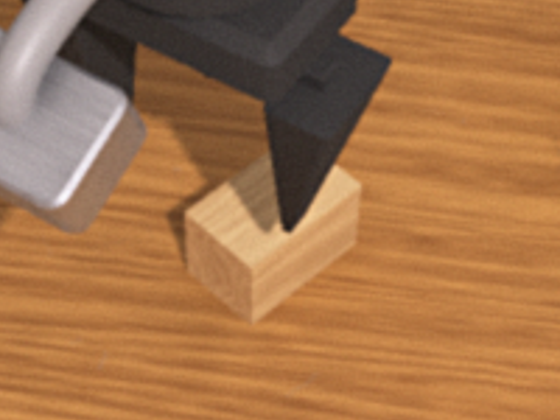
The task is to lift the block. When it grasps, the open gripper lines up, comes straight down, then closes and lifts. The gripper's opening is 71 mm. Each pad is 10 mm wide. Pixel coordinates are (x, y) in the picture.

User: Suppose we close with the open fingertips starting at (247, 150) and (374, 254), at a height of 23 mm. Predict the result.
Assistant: It's held firmly, and lifts cleanly.
